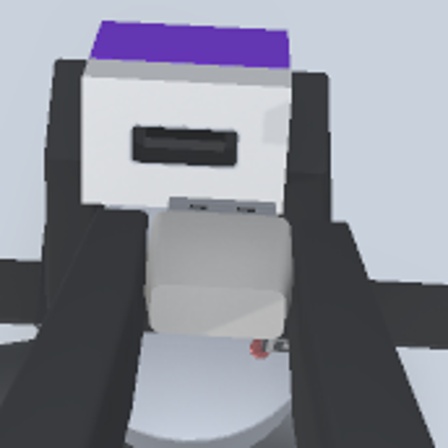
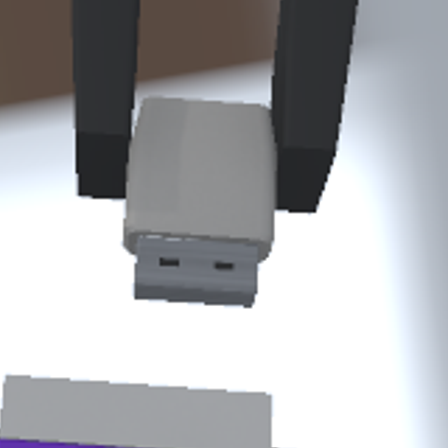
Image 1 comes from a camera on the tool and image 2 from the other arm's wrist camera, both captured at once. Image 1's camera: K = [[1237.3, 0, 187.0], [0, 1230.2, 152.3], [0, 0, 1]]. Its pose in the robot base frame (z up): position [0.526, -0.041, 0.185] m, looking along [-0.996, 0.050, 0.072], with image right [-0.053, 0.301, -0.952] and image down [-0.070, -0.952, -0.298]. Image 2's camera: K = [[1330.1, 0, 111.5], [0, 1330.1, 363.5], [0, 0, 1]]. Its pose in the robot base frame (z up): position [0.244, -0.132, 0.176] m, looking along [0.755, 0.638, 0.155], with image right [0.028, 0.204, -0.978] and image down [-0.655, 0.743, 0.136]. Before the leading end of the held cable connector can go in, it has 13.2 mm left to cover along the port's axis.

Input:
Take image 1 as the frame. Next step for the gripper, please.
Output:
Move the held cable connector 6 mm left and 3 mm toward the camera. Then guide it straight in.
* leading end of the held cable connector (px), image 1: (221, 214)
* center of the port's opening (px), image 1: (184, 146)
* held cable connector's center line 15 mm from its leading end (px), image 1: (219, 273)
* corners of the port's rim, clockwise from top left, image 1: (132, 125), (238, 131), (236, 167), (131, 161)
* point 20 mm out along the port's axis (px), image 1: (176, 213)
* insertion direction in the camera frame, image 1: [0.05, -0.42, 0.91]
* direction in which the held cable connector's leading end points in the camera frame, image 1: [0.05, -0.42, 0.91]
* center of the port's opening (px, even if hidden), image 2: (136, 412)
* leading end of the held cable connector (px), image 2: (194, 296)
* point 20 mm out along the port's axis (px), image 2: (147, 251)
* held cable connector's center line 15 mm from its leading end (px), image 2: (200, 179)
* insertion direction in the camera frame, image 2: [-0.07, 0.94, -0.34]
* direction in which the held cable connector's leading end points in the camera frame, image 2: [-0.07, 0.94, -0.34]
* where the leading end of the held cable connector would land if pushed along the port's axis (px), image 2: (188, 406)
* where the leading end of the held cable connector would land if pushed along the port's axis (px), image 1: (223, 171)
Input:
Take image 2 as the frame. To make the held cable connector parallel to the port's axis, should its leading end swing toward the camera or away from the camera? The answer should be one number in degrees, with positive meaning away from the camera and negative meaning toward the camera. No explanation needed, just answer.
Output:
0
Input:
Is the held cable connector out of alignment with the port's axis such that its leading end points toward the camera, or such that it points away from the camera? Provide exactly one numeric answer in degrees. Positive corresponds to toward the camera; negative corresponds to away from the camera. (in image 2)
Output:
0
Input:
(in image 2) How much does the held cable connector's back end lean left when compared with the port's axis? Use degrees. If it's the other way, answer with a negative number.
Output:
0
